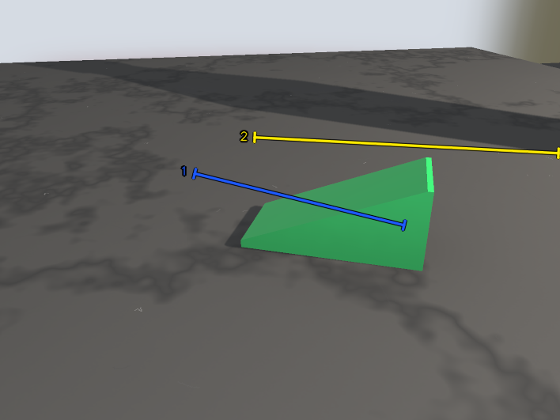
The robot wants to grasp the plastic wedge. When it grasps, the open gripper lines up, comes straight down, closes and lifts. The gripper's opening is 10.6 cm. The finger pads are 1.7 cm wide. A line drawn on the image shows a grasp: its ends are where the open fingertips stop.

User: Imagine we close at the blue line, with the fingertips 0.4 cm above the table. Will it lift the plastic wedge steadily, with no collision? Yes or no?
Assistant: No
